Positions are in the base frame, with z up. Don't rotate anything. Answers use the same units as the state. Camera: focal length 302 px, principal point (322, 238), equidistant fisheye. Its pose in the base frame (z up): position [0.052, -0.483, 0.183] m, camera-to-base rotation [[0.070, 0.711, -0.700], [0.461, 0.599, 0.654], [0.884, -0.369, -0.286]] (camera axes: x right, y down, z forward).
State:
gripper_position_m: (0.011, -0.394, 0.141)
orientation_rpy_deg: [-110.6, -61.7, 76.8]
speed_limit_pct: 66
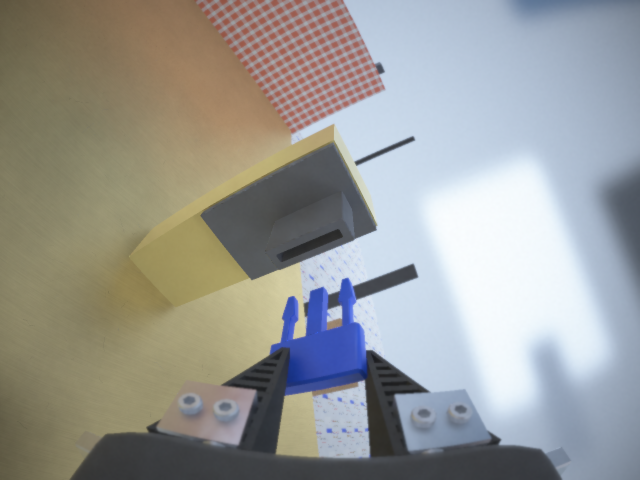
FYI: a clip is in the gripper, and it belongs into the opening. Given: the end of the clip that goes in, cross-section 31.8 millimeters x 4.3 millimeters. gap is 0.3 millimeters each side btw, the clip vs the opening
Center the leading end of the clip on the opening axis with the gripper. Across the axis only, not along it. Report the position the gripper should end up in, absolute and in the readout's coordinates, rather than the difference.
(0.008, -0.406, 0.141)

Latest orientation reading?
[-110.6, -61.7, 76.8]
